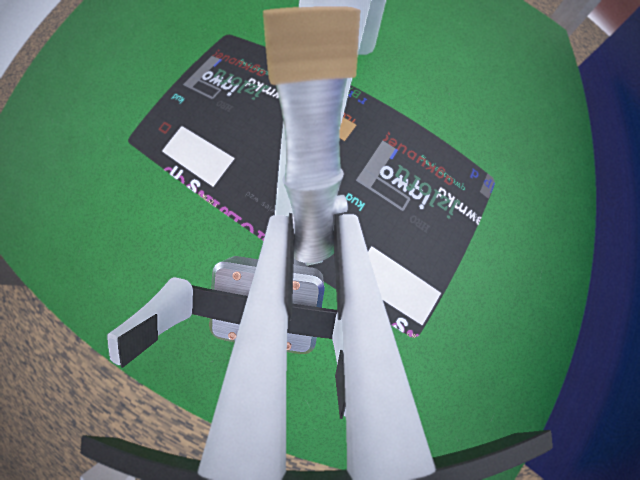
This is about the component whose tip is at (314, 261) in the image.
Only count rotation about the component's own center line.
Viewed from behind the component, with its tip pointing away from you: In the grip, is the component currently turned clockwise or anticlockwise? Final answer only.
Anticlockwise
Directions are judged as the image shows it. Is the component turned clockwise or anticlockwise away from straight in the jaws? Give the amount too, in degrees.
Anticlockwise, 14°
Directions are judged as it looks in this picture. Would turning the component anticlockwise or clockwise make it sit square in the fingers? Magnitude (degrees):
Clockwise, 14°
